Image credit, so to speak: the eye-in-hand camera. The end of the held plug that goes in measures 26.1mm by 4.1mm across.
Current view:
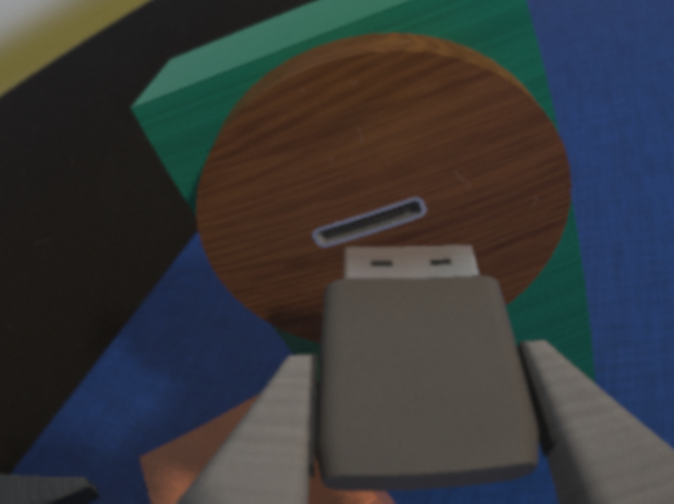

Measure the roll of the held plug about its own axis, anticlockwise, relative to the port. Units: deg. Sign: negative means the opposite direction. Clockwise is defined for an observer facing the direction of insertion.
-22
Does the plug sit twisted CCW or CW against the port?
It sits twisted 22° CW.
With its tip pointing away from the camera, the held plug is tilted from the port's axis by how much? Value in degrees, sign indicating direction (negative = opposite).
-2
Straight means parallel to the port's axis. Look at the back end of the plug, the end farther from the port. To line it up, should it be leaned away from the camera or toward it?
Toward it
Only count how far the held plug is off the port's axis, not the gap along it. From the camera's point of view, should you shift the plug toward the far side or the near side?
The far side
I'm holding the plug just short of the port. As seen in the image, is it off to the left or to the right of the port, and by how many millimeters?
To the right, 7.7 mm
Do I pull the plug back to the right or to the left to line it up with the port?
left
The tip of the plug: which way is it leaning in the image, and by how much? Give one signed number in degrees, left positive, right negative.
-2°
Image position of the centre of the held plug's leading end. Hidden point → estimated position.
[408, 253]
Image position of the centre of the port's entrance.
[368, 223]
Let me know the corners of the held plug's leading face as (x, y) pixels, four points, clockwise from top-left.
[343, 245], [472, 243], [469, 257], [343, 260]
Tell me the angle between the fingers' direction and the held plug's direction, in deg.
3
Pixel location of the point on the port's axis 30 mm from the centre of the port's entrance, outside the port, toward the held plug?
[376, 315]
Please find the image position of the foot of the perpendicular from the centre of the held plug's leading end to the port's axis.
[374, 282]
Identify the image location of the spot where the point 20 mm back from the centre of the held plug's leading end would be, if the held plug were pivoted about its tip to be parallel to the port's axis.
[421, 326]
